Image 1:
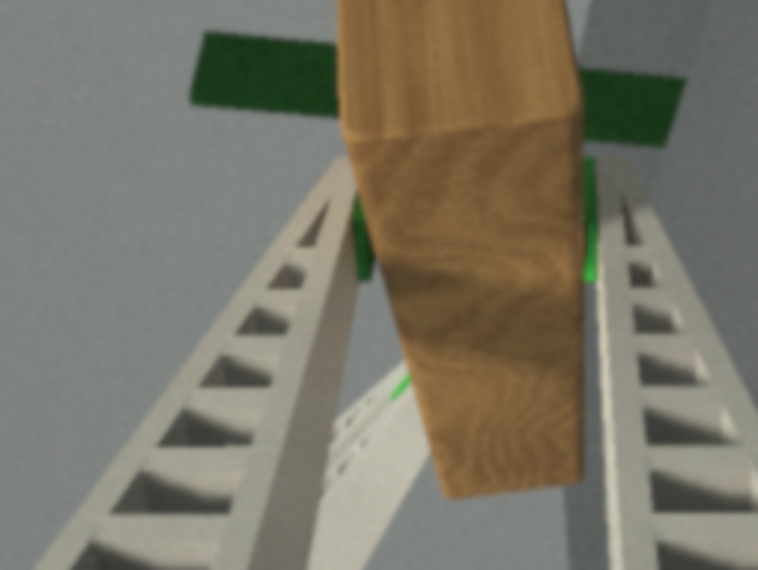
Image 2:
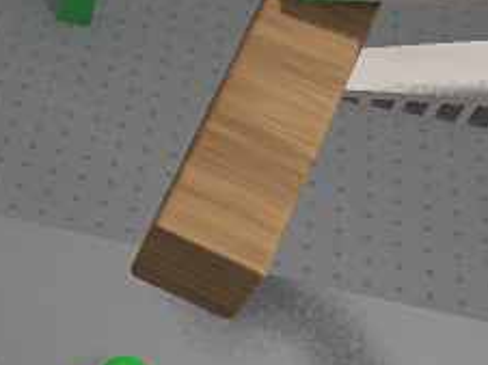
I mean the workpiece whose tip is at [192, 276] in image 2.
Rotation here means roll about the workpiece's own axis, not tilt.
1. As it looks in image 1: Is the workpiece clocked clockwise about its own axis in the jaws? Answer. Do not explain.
No
